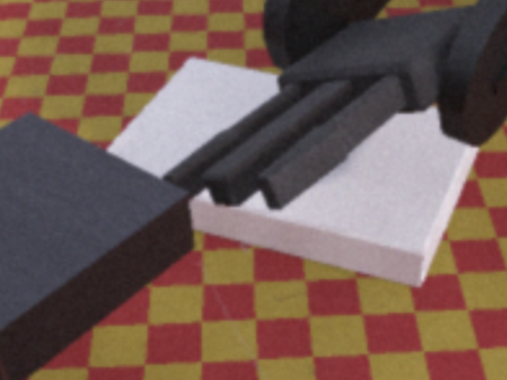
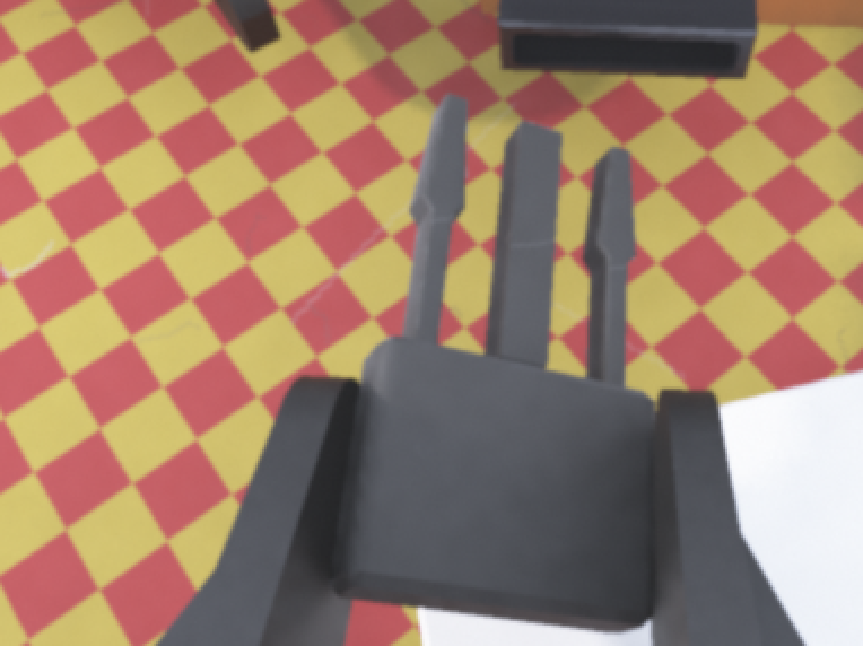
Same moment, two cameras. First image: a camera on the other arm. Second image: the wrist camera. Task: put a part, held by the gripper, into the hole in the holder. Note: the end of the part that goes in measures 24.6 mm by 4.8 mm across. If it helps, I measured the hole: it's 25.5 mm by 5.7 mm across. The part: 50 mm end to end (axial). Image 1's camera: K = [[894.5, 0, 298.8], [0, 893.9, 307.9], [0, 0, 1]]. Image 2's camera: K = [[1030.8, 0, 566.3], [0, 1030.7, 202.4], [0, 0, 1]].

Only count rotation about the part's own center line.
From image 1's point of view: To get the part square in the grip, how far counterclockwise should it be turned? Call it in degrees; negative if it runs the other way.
-25

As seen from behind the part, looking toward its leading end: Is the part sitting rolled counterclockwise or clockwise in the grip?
Clockwise
